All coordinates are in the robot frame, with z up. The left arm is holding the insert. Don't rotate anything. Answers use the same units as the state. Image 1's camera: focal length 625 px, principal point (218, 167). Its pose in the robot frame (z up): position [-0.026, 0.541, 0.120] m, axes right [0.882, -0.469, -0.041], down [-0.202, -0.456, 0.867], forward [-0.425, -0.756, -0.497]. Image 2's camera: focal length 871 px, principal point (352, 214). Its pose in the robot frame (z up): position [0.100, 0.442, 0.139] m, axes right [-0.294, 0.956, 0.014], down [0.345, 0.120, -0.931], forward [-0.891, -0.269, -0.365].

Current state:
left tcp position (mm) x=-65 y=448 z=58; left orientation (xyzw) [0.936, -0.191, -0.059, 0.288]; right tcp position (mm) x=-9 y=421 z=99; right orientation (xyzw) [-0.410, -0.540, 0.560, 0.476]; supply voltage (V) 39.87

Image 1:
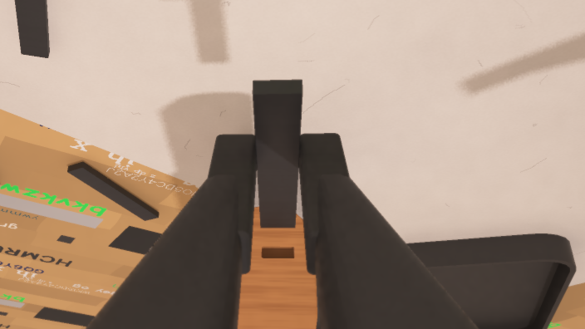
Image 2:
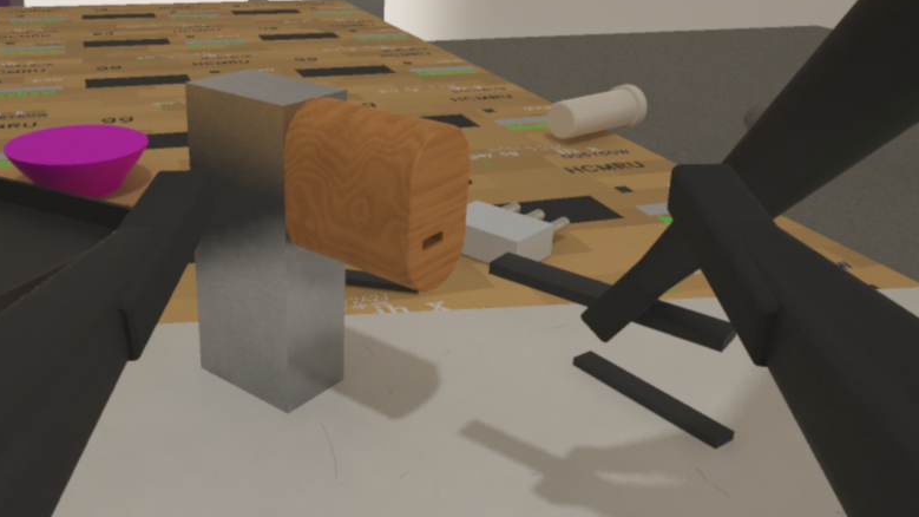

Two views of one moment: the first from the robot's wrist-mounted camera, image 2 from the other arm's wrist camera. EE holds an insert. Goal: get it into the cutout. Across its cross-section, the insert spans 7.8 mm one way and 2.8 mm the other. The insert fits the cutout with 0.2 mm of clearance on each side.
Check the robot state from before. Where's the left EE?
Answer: x=-65 y=448 z=58
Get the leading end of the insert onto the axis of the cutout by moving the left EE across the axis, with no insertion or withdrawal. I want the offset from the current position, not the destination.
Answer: x=0 y=0 z=0
